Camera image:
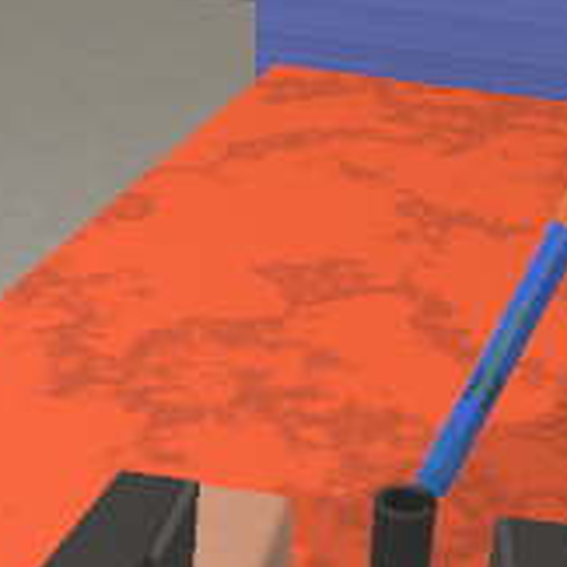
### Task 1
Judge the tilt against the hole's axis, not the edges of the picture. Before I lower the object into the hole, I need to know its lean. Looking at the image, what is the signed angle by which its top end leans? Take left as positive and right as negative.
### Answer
-22°
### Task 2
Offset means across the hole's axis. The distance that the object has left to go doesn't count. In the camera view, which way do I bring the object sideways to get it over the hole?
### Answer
To the left
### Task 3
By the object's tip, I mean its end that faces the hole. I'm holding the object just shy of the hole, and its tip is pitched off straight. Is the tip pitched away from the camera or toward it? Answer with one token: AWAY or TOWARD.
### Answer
TOWARD
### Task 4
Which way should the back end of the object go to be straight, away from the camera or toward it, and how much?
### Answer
Toward the camera, 23 degrees.
